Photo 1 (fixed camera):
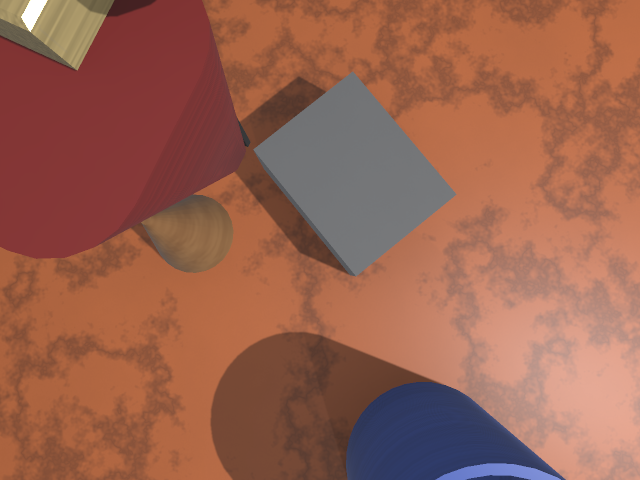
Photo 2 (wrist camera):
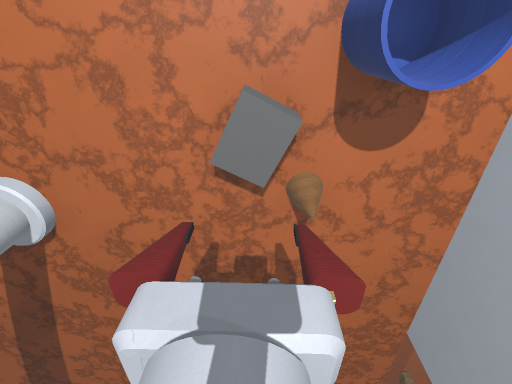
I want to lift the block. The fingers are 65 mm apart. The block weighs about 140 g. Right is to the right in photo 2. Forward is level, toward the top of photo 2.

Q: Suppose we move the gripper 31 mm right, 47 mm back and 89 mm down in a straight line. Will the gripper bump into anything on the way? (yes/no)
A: yes
